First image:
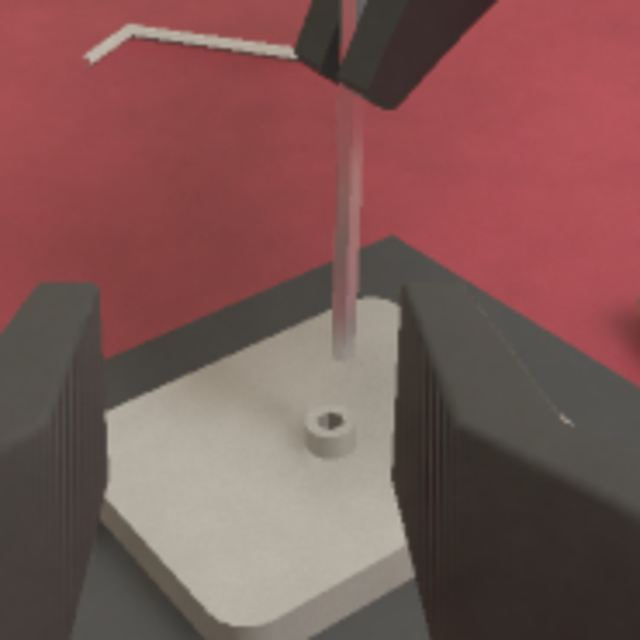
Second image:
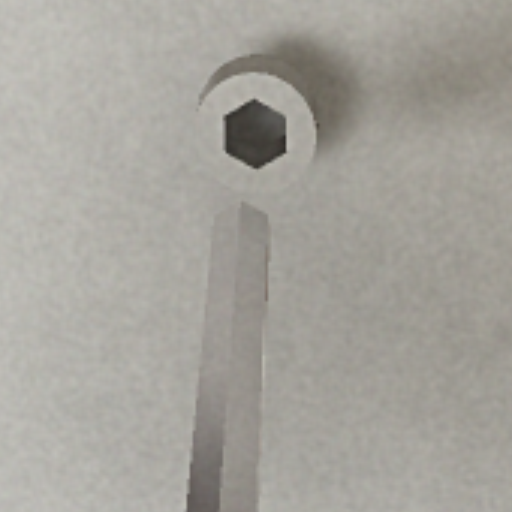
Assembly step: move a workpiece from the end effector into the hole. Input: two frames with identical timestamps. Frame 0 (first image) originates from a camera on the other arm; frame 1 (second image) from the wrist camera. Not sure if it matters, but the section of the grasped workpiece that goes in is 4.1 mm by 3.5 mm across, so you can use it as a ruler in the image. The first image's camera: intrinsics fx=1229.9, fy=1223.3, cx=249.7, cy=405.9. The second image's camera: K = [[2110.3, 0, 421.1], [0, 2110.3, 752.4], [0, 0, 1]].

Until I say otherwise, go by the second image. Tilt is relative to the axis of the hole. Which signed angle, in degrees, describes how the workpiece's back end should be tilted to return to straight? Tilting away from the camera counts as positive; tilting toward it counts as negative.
-4°

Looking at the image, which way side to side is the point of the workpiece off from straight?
Left

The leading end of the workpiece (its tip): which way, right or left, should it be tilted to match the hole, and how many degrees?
Right, 2°

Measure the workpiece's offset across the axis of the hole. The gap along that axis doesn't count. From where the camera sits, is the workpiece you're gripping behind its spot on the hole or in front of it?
Behind

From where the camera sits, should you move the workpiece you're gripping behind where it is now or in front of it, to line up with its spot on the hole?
In front
